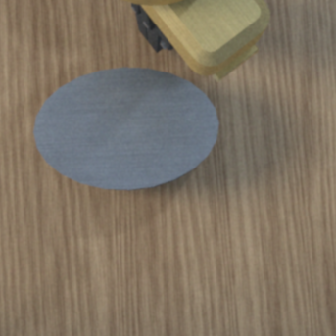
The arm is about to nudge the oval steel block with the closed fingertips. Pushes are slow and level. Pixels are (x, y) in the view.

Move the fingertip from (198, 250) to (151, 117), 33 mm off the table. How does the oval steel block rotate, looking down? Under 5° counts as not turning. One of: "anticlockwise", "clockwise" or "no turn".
anticlockwise
